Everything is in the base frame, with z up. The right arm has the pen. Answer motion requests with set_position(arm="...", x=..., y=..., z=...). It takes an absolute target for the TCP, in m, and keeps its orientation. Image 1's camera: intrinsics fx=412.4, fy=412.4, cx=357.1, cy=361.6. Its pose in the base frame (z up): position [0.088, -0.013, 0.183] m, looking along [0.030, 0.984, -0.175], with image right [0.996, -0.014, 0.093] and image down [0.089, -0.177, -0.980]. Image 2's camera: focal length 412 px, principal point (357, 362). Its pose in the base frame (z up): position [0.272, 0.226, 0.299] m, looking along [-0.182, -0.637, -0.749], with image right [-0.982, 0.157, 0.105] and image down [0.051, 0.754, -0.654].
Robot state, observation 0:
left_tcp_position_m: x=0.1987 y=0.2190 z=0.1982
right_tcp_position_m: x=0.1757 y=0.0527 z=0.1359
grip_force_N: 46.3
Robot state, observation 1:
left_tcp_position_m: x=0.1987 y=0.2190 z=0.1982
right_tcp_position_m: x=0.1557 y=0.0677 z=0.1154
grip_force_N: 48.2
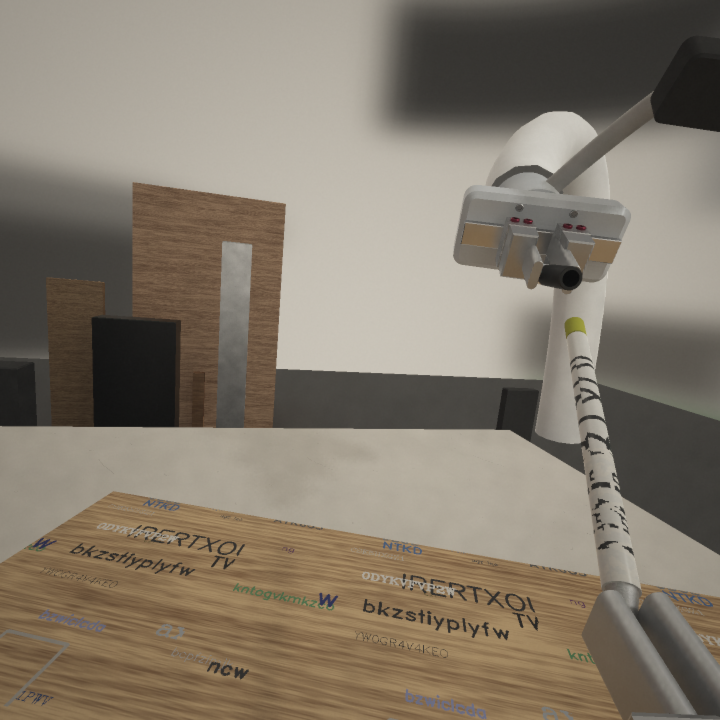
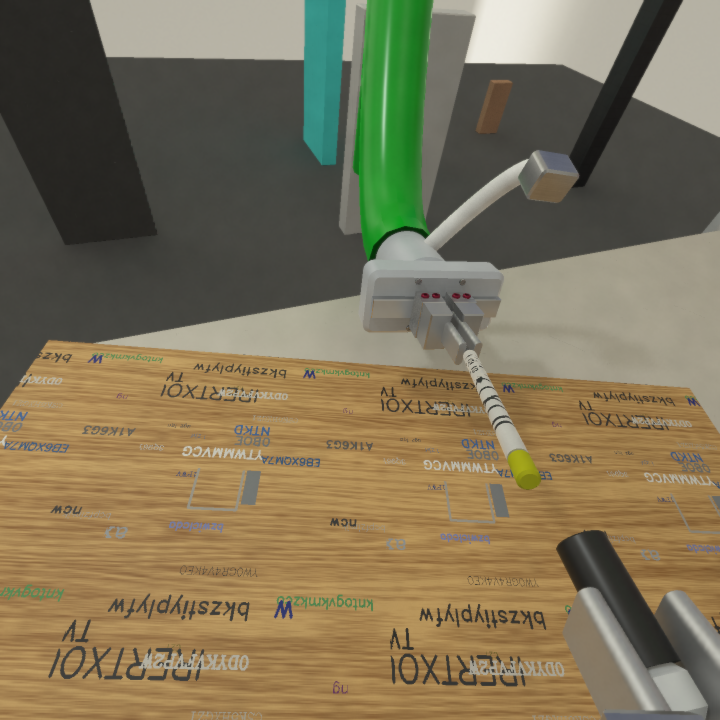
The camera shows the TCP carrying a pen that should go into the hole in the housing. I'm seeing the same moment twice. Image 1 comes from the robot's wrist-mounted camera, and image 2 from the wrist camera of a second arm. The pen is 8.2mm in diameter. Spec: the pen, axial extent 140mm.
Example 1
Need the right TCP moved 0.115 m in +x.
set_position(arm="right", x=0.2707, y=0.0677, z=0.1154)

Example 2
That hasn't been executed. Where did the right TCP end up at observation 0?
x=0.1757 y=0.0527 z=0.1359

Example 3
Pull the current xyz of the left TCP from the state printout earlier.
x=0.1987 y=0.2190 z=0.1982

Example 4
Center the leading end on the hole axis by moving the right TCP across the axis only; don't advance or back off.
set_position(arm="right", x=0.1636, y=0.0659, z=0.1347)
